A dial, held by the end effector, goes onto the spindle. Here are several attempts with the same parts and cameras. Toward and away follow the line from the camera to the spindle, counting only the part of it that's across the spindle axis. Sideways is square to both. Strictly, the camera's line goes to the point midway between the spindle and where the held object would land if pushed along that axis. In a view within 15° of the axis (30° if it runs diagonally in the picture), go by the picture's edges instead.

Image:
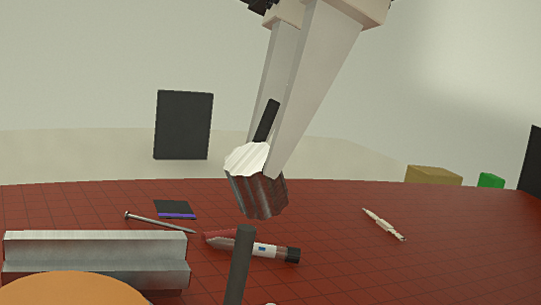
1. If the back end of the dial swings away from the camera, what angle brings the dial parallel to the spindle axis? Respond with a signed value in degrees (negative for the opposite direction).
26
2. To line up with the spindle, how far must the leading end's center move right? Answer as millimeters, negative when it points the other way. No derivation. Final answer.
-4.4
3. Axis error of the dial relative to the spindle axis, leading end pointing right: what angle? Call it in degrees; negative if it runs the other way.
22
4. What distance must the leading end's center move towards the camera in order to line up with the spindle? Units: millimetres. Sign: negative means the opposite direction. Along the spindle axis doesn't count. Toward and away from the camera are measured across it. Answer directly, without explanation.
-1.5

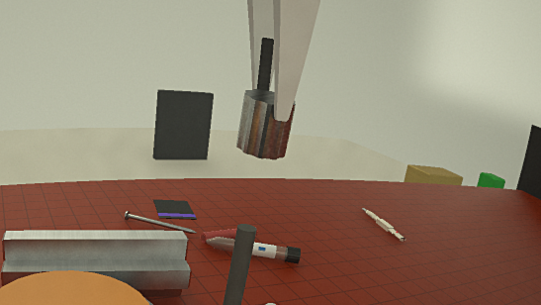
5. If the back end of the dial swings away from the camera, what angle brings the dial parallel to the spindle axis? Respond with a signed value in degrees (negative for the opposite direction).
10
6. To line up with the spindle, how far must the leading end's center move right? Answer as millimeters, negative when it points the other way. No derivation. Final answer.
-0.3
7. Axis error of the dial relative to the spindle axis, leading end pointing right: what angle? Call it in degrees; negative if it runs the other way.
-3
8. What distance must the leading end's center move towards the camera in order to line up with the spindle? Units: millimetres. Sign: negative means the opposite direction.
6.8

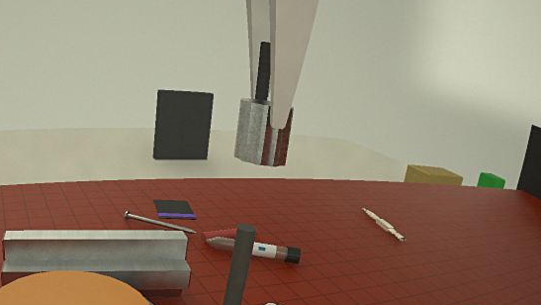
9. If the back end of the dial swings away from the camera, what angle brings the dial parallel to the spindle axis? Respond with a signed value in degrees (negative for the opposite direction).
0
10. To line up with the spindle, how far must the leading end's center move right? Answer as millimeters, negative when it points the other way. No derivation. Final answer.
-0.5
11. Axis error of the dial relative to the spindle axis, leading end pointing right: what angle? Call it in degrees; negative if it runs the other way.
0
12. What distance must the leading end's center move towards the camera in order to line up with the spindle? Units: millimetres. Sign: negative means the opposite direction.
-1.3

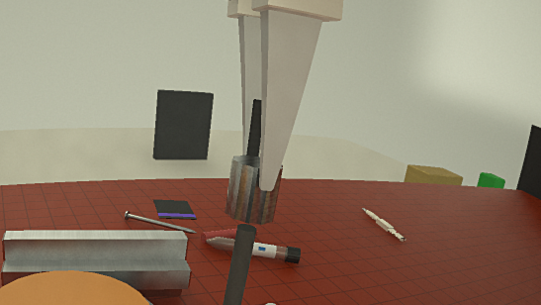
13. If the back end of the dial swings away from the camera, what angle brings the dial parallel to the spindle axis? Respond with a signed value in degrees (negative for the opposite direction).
0
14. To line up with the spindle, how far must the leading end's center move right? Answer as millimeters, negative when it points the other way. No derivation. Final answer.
0.0
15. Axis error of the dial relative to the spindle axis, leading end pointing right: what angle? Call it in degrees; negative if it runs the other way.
0
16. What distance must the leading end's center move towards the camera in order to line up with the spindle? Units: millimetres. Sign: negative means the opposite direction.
0.0
